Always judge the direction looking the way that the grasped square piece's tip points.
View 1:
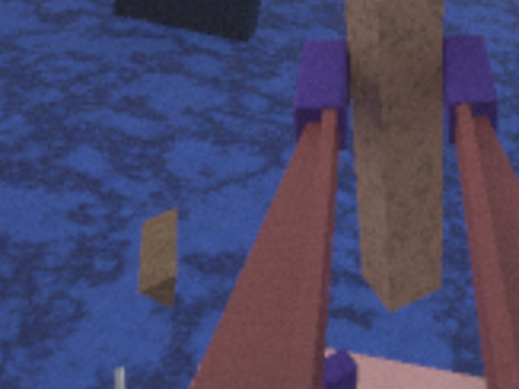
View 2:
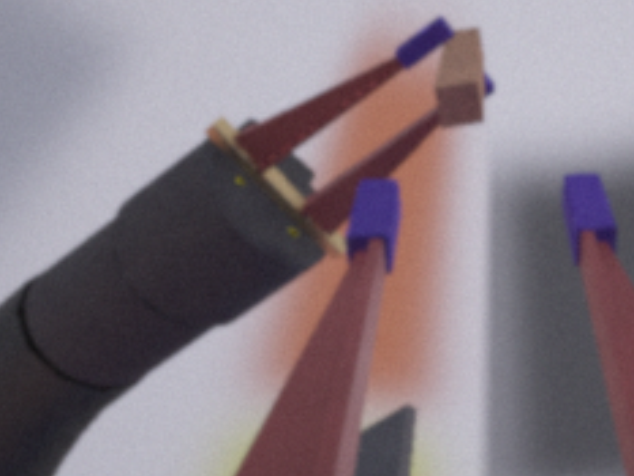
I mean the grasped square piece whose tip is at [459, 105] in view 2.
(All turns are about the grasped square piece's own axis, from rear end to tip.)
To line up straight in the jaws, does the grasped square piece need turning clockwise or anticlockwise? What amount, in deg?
27.9 degrees clockwise
